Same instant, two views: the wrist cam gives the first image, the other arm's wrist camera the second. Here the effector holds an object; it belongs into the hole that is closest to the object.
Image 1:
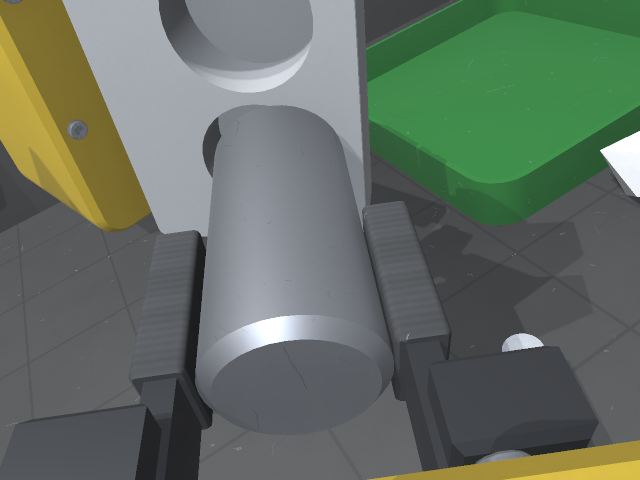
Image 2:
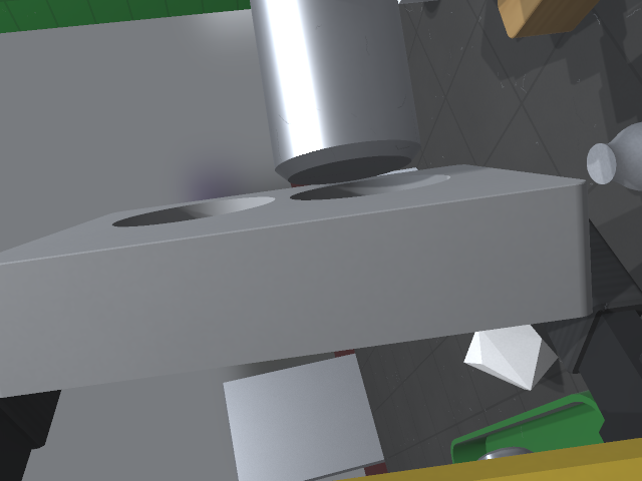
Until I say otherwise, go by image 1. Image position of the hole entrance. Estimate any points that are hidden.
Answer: (265, 162)

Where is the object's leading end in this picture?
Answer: (279, 158)

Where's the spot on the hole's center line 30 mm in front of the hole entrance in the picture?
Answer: (229, 263)

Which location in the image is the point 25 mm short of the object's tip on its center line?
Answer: (286, 240)

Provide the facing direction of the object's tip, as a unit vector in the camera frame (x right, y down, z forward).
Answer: [-0.10, -0.67, 0.73]

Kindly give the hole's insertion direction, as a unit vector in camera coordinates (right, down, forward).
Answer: [0.13, -0.70, 0.71]

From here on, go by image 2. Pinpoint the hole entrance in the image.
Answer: (368, 186)

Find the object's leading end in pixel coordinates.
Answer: (349, 171)

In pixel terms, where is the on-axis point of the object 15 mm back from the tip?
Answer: (336, 89)

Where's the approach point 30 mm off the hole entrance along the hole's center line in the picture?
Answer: (346, 0)

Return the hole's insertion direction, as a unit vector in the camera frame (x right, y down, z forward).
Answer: [0.13, 0.97, 0.19]

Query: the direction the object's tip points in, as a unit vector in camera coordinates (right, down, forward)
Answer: [0.15, 0.99, -0.04]

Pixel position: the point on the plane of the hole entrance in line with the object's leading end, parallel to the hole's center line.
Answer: (351, 186)

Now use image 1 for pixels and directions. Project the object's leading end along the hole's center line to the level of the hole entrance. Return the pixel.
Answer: (282, 151)

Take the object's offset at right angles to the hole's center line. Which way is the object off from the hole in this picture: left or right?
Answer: right

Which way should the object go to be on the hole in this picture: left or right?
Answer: left

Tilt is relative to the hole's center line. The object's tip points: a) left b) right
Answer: a

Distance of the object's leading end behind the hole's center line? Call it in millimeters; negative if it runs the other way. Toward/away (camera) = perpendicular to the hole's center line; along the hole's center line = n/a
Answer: -4.2

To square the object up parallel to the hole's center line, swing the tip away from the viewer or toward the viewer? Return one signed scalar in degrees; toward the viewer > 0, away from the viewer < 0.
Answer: 6

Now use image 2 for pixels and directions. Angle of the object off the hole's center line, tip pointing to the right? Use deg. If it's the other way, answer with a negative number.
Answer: 2

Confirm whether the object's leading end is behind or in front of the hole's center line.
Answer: behind

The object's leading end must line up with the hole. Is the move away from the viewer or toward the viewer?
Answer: toward
